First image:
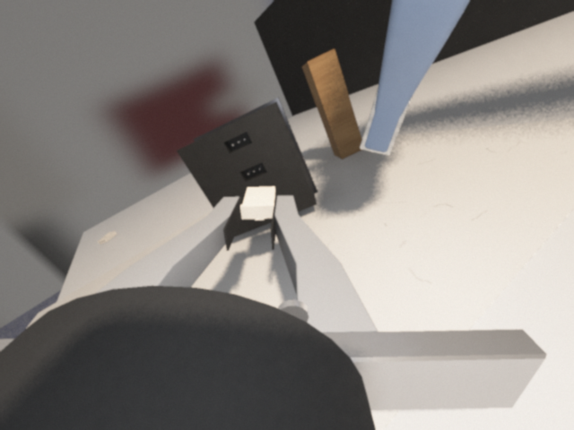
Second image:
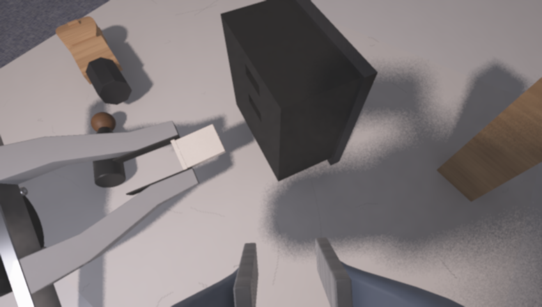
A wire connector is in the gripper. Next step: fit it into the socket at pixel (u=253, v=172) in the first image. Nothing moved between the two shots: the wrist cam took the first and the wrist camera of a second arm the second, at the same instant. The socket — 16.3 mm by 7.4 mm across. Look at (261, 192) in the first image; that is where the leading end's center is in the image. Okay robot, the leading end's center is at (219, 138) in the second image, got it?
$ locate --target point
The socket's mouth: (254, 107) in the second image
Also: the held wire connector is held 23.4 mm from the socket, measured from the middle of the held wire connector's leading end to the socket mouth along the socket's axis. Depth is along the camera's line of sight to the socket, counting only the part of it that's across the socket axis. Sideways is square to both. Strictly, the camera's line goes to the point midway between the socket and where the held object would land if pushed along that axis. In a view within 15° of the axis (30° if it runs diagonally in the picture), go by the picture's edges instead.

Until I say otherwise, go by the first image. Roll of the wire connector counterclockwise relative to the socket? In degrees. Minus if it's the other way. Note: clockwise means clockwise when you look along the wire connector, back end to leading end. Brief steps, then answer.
Across its leading end, its midline runs from (248, 192) to (275, 191)
Matched to the socket, that would run from (249, 197) to (273, 186)
So it's rolled about 22° clockwise
Answer: -22

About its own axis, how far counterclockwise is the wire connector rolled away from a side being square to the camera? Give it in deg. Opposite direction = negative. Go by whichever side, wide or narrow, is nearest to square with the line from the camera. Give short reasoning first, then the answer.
Across its leading end, its midline runs from (248, 192) to (275, 191)
Square to the camera, that would run from (248, 189) to (275, 194)
So it's rolled about 13° counterclockwise
Answer: 13

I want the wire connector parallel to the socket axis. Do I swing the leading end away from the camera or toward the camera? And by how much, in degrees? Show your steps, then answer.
If it were straight, the wire connector would be seen about 22° from end-on
It's seen about 26° from end-on
Its back end leans 26 - 22 = 4° away from the camera, so its leading end points toward the camera
Answer: away, 4°

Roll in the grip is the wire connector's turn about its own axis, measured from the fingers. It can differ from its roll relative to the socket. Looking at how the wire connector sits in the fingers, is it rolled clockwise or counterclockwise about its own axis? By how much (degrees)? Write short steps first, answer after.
Across its leading end, its midline runs from (248, 192) to (275, 191)
Square in the fingers, that would run from (248, 192) to (275, 191)
So it's rolled about 0°
Answer: 0°

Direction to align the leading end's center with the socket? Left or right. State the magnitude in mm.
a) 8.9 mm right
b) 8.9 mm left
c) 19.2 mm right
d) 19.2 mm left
b

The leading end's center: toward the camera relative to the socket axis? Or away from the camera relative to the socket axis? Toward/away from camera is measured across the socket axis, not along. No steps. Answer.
away
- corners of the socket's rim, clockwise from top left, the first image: (239, 172), (262, 162), (267, 172), (245, 182)
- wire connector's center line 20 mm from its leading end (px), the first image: (258, 209)
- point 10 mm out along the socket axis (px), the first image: (251, 176)
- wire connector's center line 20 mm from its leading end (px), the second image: (184, 154)
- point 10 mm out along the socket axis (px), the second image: (237, 114)
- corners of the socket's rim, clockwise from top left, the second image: (248, 92), (260, 114), (261, 122), (249, 101)
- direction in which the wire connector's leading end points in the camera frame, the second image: [0.90, -0.42, 0.13]
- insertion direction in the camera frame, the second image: [0.90, -0.38, 0.21]
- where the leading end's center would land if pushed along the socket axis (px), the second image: (259, 122)
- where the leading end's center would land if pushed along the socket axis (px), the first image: (265, 179)

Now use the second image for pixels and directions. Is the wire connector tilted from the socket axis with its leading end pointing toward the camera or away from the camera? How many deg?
toward, 4°
